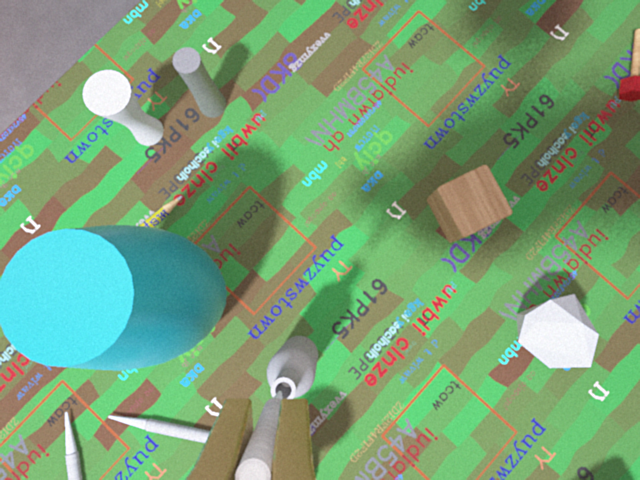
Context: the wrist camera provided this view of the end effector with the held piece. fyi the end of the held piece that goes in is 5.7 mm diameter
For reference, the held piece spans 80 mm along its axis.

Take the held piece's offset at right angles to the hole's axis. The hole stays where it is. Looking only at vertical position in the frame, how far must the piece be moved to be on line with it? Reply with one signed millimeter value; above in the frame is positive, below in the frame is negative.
-2.1 mm
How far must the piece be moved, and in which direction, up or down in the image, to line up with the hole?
2.1 mm down
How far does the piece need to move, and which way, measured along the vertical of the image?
2.1 mm toward the bottom
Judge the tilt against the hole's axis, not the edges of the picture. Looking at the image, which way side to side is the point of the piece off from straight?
Left
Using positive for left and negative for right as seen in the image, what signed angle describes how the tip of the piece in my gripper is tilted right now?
2°
